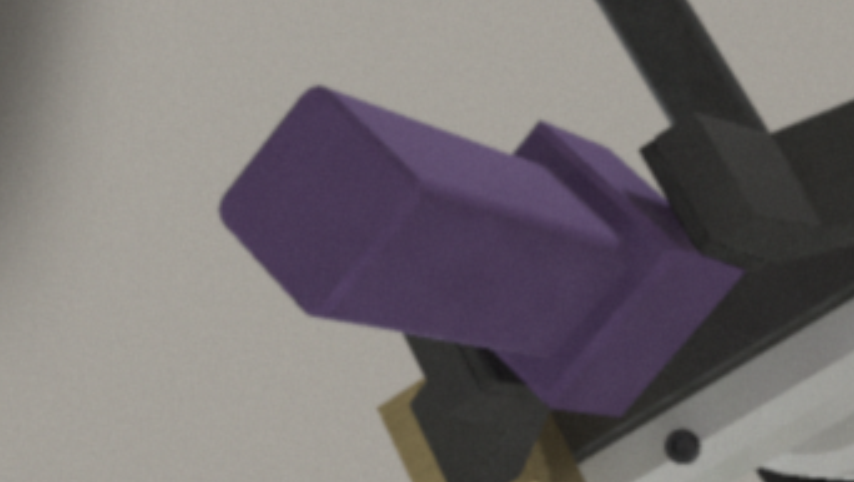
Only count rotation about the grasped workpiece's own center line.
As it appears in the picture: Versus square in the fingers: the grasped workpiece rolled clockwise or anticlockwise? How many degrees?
Anticlockwise, 18°

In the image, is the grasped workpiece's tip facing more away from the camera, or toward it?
Toward

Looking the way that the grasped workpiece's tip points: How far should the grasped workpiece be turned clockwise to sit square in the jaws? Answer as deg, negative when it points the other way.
-18

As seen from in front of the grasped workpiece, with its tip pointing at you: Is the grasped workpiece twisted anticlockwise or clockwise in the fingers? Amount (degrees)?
Anticlockwise, 18°

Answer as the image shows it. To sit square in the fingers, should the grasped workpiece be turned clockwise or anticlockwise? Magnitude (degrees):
Clockwise, 18°
